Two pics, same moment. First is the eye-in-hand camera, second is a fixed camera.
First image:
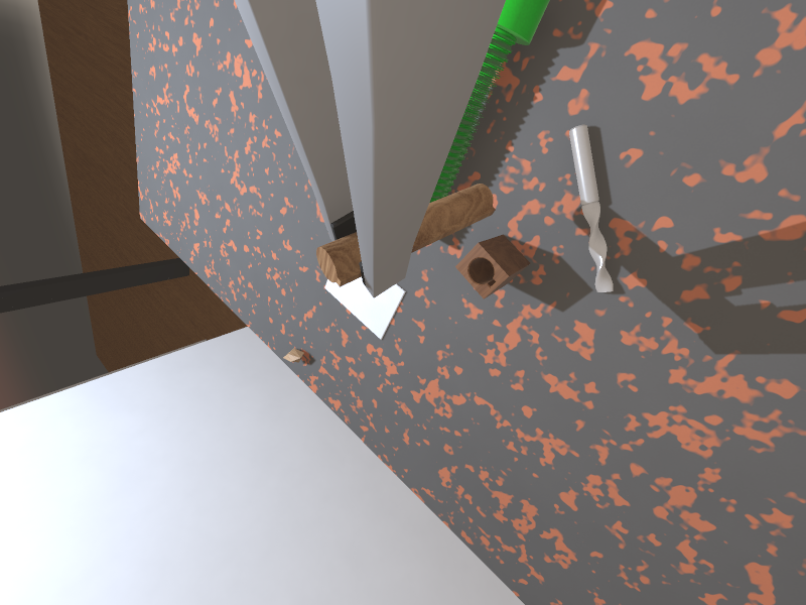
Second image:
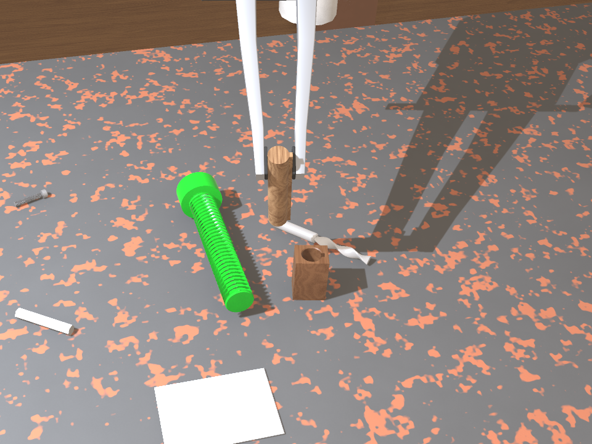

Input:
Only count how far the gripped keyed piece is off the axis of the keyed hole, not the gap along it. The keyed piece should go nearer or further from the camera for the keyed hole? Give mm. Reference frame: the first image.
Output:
Further, 13.2 mm.
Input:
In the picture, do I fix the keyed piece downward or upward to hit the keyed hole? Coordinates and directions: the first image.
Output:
Fix it downward in the picture.
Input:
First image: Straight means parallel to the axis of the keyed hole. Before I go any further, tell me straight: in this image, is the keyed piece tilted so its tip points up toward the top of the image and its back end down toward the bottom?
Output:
Yes
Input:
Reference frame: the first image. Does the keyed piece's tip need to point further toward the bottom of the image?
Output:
Yes
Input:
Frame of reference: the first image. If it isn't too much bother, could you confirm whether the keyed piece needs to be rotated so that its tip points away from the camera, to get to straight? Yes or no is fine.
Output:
Yes
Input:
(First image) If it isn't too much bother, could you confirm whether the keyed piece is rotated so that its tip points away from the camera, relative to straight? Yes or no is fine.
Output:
No
